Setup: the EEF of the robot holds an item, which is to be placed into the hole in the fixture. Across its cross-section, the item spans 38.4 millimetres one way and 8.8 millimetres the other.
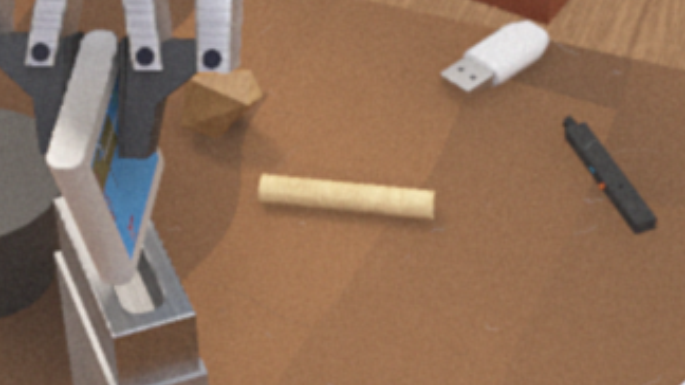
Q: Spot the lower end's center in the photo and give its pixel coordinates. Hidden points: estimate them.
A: (132, 218)
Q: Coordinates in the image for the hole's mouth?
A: (122, 253)
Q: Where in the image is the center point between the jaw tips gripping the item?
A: (98, 152)
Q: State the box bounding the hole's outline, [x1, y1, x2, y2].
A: [83, 199, 163, 311]
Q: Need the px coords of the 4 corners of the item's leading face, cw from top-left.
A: (133, 152), (167, 154), (131, 287), (96, 284)
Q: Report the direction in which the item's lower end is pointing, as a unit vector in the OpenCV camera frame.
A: [0.25, 0.56, 0.79]
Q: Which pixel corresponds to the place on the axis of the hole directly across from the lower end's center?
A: (119, 228)
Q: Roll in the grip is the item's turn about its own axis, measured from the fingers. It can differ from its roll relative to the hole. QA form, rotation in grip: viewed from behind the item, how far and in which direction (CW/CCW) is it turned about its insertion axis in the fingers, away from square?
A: 6° CW
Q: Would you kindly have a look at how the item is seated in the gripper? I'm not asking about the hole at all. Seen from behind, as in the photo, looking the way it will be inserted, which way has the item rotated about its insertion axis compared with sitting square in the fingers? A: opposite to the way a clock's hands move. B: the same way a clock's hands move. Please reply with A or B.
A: B
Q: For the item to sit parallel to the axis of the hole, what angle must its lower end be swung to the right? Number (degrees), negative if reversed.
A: -10
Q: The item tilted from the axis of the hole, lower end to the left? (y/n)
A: no
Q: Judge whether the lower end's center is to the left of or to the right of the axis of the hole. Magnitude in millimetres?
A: right, 3.3 mm
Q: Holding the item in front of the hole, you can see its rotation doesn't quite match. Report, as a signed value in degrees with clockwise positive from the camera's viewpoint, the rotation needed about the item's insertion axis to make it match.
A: -33 degrees
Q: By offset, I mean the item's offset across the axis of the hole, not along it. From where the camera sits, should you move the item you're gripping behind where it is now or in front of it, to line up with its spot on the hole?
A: In front
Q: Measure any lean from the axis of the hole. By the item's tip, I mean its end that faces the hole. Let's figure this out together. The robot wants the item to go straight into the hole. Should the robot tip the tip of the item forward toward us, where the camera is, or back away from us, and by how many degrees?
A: Forward toward us, 11 degrees.
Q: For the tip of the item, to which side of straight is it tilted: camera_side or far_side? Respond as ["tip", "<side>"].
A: ["tip", "far_side"]
